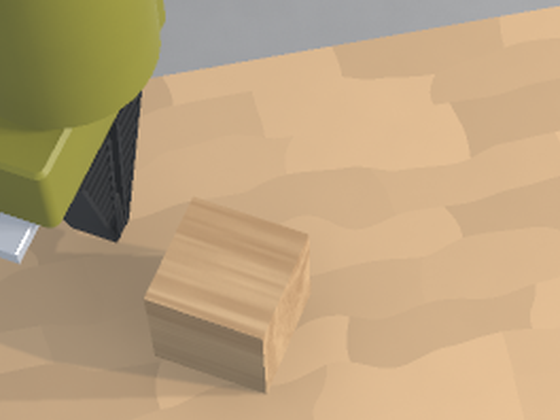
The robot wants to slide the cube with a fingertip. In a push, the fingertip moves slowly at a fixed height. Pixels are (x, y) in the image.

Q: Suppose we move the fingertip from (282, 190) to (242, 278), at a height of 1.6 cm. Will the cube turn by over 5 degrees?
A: No
